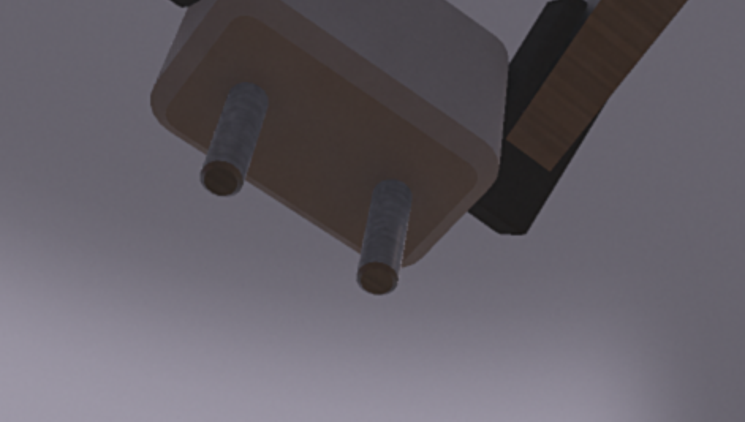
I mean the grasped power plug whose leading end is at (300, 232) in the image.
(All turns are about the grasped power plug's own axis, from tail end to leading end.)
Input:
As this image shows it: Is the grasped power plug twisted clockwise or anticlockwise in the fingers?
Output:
anticlockwise
